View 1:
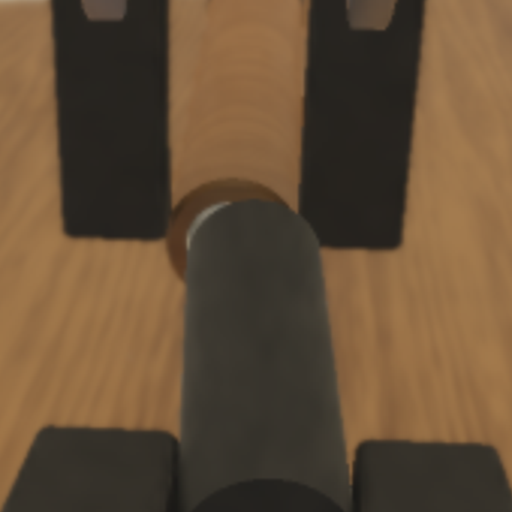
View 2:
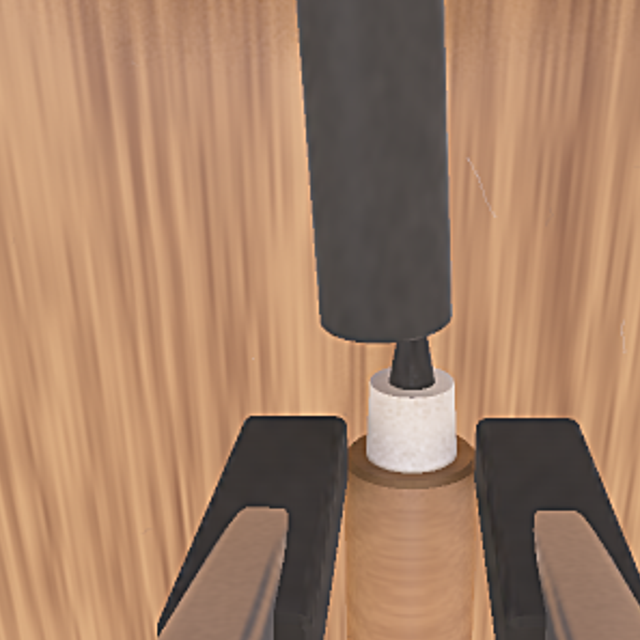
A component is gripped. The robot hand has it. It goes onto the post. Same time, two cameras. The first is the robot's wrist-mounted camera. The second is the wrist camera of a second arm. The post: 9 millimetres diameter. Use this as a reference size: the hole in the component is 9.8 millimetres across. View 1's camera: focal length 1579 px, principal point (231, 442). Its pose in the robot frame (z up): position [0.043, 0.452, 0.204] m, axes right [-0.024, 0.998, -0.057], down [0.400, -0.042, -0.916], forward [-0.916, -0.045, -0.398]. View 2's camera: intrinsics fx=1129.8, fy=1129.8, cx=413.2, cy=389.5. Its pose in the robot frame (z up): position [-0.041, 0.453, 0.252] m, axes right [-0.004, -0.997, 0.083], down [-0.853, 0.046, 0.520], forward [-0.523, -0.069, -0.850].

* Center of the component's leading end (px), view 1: (254, 260)
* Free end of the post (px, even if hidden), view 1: (227, 303)
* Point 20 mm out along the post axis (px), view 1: (216, 415)
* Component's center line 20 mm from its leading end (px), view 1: (258, 373)
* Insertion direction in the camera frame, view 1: [0.04, -0.52, 0.85]
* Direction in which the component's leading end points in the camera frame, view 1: [-0.01, -0.52, 0.85]
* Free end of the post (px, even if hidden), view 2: (412, 331)
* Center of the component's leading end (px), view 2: (386, 320)
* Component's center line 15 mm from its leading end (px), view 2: (377, 150)
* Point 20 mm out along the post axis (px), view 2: (414, 116)
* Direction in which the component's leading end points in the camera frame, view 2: [0.04, 0.92, 0.40]
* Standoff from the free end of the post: 3.2 mm
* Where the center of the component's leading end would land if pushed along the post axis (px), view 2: (386, 354)
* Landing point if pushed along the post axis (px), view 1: (255, 245)
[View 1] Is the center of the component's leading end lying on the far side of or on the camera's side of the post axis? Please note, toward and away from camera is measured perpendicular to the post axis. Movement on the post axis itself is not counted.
Camera's side
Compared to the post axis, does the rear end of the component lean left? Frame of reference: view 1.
No
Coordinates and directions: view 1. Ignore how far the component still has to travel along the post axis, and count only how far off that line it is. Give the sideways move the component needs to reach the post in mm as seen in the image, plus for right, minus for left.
-2.0 mm
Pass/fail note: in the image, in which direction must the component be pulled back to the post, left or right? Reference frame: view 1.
Left
